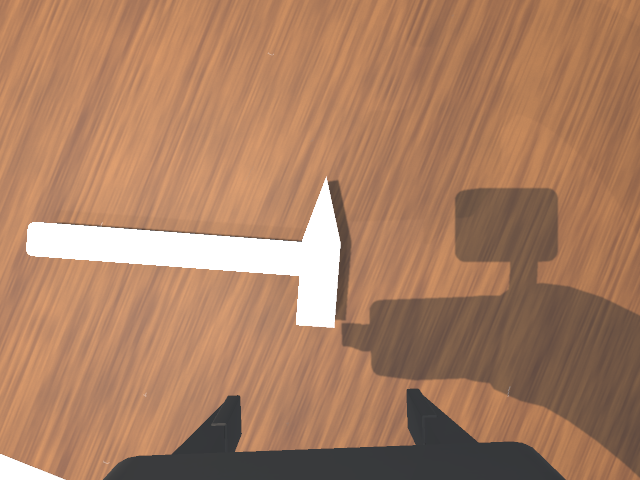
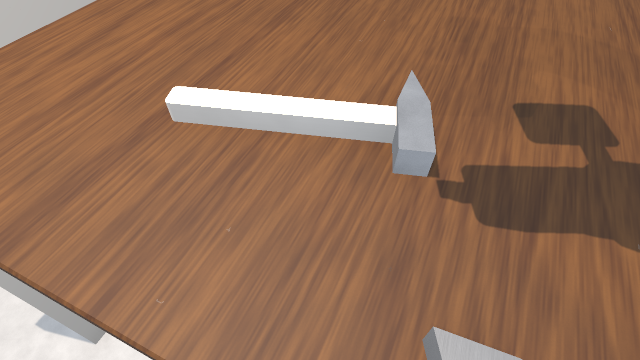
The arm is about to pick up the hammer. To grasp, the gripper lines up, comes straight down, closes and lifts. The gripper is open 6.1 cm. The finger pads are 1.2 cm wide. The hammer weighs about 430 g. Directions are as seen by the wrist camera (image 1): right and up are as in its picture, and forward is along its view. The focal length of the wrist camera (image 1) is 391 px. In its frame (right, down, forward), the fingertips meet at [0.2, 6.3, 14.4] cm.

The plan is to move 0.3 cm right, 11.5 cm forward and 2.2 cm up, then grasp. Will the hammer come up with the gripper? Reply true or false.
true
